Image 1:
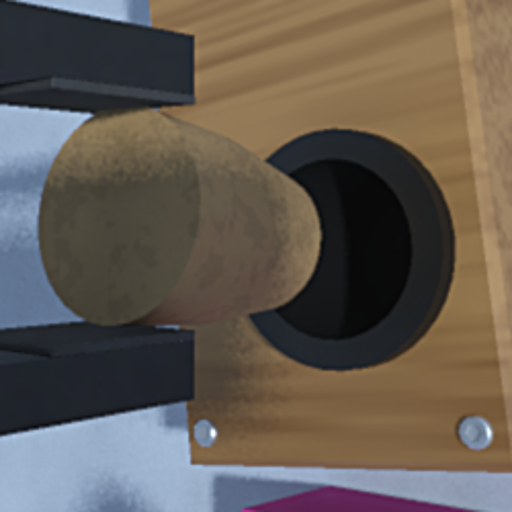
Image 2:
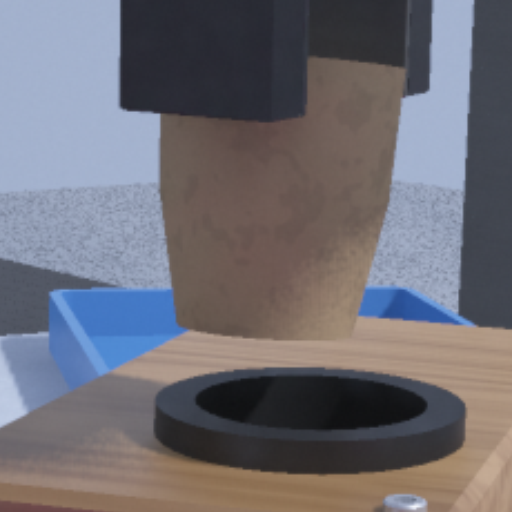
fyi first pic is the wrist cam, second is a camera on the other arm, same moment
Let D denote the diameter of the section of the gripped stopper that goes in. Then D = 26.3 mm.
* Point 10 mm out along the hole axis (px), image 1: (289, 248)
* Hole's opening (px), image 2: (312, 400)
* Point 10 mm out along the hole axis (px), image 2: (315, 315)
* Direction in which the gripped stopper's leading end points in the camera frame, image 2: [-0.08, 1.00, 0.06]

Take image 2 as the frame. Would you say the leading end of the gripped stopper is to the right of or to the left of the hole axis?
Left
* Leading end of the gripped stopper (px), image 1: (260, 241)
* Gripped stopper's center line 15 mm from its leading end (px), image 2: (274, 200)
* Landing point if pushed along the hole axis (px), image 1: (289, 242)

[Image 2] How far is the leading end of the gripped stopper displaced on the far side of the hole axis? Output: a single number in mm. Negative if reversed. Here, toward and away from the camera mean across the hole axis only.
3.7

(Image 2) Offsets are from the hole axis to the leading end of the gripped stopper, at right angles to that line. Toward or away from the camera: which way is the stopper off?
Away from the camera

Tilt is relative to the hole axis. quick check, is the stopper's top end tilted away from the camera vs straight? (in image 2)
yes

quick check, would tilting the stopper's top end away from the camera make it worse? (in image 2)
yes
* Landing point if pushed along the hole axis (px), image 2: (262, 392)
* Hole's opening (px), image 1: (328, 249)
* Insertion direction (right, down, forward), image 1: [0.71, 0.04, 0.70]
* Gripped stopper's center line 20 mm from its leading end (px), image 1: (171, 224)
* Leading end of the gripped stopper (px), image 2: (265, 329)
